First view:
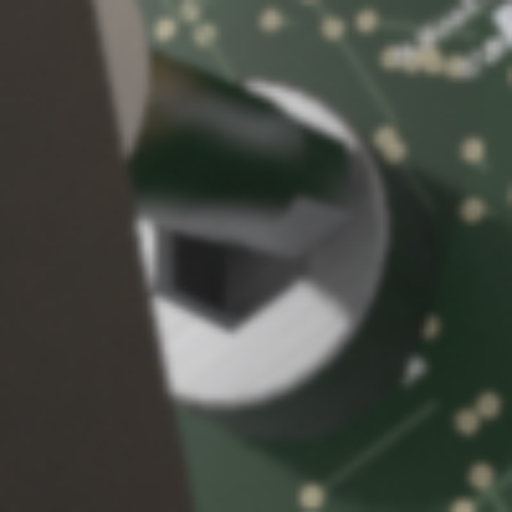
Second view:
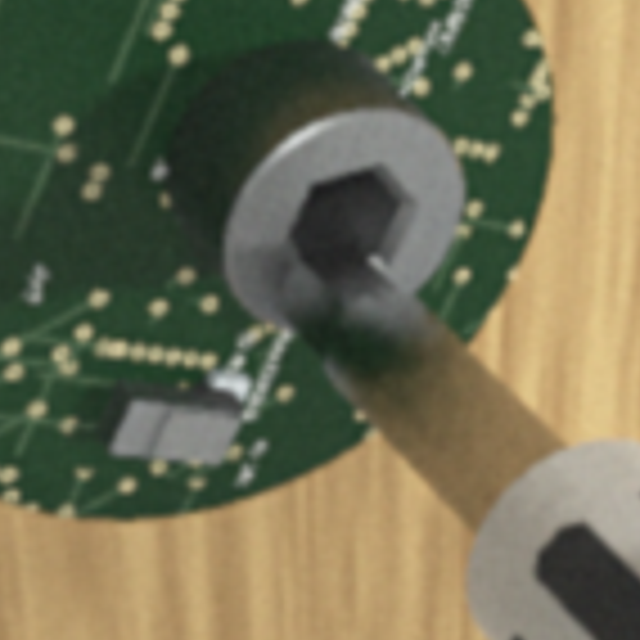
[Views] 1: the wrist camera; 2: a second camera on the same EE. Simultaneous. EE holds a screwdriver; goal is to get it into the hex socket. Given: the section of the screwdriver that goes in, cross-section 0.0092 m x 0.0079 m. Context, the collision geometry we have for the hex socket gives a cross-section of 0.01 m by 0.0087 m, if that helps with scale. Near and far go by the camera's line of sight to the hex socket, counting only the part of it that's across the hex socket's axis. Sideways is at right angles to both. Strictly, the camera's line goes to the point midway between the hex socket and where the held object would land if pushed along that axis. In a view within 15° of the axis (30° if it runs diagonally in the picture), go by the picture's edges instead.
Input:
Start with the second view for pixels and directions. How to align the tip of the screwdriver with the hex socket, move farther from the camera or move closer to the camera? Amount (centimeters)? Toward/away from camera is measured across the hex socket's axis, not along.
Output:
Closer, 0.28 cm
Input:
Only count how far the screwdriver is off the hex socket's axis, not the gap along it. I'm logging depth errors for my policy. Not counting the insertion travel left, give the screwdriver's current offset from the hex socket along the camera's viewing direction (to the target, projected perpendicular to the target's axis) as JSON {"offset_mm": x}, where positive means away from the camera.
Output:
{"offset_mm": 2.8}
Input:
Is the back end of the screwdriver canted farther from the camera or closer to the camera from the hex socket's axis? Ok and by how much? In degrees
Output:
Closer, 7.0 degrees
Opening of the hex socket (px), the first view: (229, 237)
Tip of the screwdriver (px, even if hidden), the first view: (295, 185)
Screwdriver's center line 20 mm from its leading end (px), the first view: (167, 142)
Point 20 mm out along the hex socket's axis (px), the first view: (112, 155)
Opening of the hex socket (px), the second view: (349, 227)
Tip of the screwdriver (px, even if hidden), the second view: (324, 288)
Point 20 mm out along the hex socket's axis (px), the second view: (469, 367)
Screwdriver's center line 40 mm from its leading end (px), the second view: (568, 538)
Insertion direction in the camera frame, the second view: [-0.55, -0.57, 0.60]
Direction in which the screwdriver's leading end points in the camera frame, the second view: [-0.55, -0.47, 0.69]
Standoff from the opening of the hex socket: 0.06 cm
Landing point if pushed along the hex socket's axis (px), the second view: (321, 284)
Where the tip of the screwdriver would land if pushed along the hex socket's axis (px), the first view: (298, 188)
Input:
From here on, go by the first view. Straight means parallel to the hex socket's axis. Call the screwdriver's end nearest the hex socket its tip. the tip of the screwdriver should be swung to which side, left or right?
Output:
left
